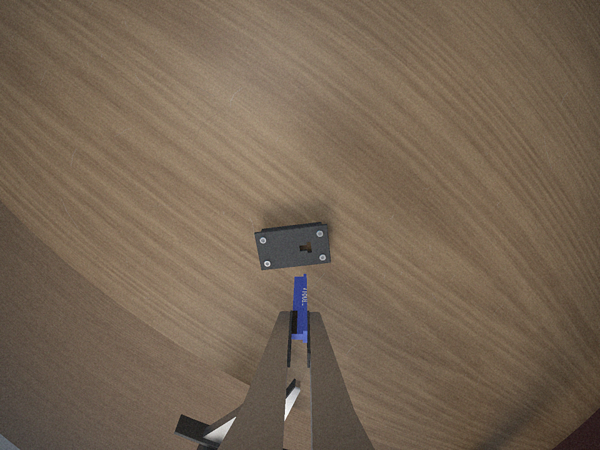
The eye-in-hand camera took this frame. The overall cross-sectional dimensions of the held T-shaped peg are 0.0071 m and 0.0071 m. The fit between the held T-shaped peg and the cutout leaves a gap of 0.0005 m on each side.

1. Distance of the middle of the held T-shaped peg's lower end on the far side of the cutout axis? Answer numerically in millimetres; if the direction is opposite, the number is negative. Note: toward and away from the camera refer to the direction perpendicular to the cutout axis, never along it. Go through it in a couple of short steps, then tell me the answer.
Tip at (300, 279), cutout at (305, 247)
Gap along the axis ≈ 36.7 mm
Pushed straight in, it lands at (301, 253)
Its miss has a component of 5.9 px to the far side
Scale that way ≈ 1.31 px/mm
Offset = 5.9 / 1.31 = 4.5 mm
Final answer: 4.5
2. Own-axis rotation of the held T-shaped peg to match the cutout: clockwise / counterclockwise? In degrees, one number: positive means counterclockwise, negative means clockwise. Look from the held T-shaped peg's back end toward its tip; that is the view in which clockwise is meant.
8
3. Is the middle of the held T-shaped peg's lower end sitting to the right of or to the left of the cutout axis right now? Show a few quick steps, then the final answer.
Tip at (300, 279), cutout at (305, 247)
Gap along the axis ≈ 36.7 mm
Pushed straight in, it lands at (301, 253)
Its miss has a component of 4.4 px left
Scale that way ≈ 1.44 px/mm
Offset = 4.4 / 1.44 = 3.1 mm
Final answer: left
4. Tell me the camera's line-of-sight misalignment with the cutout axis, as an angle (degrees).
23 degrees
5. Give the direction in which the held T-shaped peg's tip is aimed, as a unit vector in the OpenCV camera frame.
[0.01, -0.33, 0.94]
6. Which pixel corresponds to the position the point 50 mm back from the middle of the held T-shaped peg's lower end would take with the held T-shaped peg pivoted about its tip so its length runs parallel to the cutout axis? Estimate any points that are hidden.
(299, 330)
